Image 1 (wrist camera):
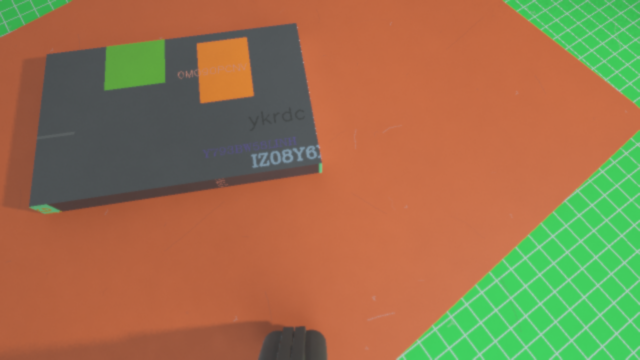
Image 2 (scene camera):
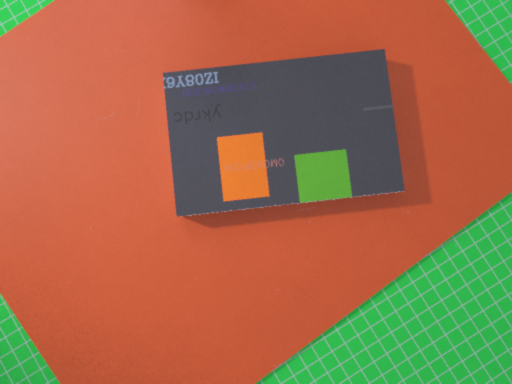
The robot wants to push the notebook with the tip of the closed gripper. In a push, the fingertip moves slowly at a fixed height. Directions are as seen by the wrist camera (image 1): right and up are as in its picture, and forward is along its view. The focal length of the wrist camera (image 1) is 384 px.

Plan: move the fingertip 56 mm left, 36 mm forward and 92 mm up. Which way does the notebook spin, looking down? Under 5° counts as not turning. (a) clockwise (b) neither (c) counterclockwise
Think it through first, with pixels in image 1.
The push goes from (294, 344) to (192, 138).
In image 1, it goes mostly up.
The center of mass is at (180, 111).
The push's line passes through the center of mass.
Pushing up, through the center of mass, slides it with almost no turn.
Answer: b
